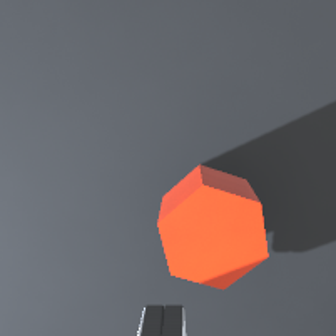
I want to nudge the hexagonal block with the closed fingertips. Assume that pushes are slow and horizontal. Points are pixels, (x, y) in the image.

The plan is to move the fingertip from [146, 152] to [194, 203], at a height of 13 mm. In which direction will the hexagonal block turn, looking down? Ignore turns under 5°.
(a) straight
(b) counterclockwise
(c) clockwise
a
